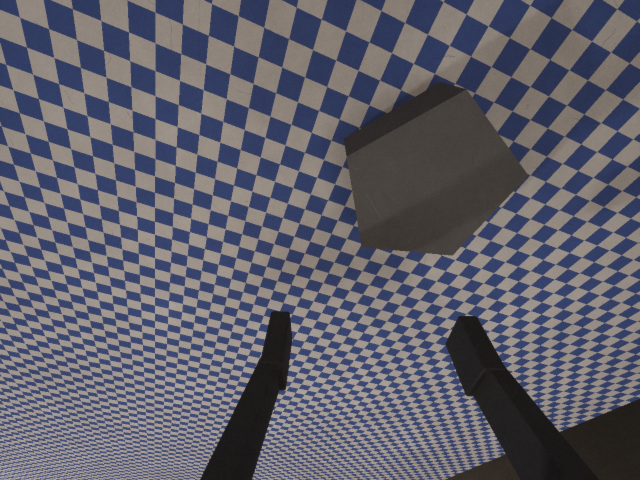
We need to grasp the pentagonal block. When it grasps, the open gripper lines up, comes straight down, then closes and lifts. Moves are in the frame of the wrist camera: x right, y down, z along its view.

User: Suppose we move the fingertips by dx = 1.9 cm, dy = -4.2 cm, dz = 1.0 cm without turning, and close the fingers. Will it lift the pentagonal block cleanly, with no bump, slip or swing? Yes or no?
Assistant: Yes

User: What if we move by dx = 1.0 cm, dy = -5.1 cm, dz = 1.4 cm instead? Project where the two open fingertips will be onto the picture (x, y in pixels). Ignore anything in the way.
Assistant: [312, 220] and [456, 222]

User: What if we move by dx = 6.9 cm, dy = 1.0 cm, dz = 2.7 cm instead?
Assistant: [417, 328] and [549, 331]

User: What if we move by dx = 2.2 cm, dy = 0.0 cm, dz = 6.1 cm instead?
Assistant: [332, 297] and [439, 300]

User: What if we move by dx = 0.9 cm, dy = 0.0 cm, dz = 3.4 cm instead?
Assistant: [311, 307] and [437, 310]

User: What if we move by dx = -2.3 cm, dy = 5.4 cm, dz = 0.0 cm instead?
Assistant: [242, 441] and [401, 446]

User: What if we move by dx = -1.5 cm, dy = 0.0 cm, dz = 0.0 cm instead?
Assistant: [260, 326] and [419, 330]

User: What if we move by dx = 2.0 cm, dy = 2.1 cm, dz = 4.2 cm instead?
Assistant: [330, 337] and [449, 340]

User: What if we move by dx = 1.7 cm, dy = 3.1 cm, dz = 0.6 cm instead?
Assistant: [326, 385] and [479, 389]
